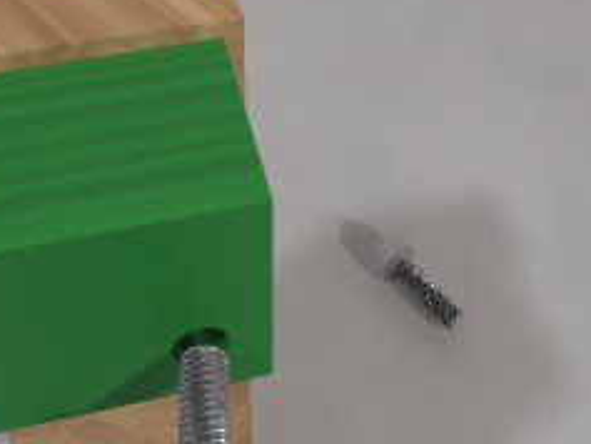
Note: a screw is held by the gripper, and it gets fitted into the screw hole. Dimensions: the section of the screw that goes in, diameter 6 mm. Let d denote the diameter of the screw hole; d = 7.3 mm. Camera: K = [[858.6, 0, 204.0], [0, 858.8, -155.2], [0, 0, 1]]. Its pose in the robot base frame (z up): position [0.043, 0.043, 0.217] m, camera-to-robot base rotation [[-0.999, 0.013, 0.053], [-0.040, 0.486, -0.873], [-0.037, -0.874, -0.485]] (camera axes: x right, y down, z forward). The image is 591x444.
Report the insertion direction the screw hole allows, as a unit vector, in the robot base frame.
[0.22, -0.97, 0.00]
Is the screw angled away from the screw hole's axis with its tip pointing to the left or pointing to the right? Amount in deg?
11° right
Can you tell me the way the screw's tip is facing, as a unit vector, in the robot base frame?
[0.04, -1.00, 0.00]
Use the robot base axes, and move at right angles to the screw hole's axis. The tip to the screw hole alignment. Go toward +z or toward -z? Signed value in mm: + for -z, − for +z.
0
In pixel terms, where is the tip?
(204, 358)
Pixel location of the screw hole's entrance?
(201, 346)
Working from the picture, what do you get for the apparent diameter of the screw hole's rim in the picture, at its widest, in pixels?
60
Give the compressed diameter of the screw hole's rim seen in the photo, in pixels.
35
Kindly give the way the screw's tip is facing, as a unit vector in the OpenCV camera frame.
[0.00, -0.48, 0.88]
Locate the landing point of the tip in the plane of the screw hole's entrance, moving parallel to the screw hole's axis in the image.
(202, 345)
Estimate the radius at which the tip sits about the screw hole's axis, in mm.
0
